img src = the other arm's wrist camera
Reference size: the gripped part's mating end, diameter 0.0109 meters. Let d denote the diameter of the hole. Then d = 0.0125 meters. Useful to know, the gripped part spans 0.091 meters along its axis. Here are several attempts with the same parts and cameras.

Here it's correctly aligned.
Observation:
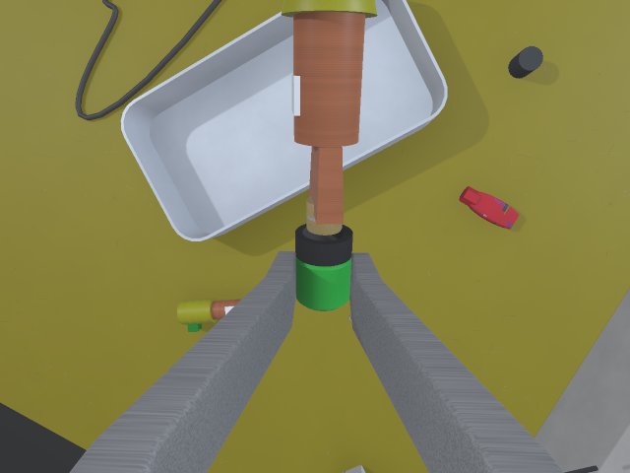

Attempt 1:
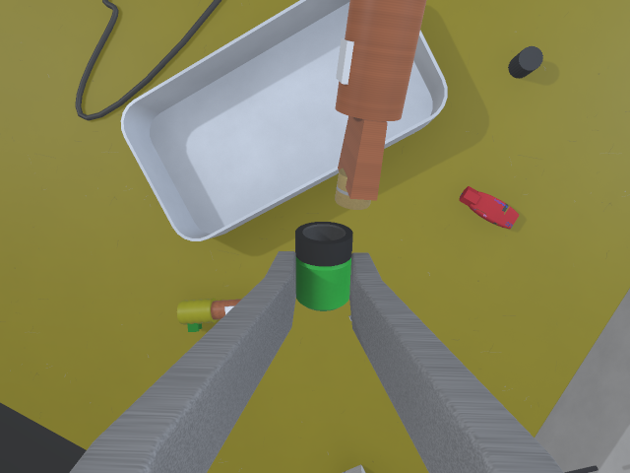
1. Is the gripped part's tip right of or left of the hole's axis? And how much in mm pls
right, 8.3 mm

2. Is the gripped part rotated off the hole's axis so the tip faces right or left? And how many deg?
left, 6°

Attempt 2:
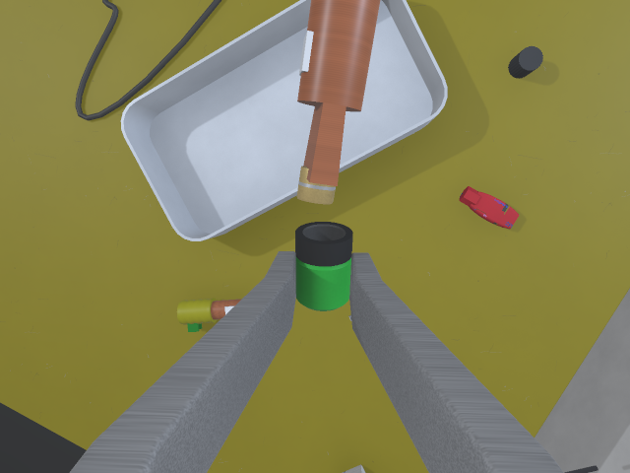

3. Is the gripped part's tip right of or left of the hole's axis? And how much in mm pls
left, 3.0 mm

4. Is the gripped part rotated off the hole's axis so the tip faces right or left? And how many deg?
left, 8°
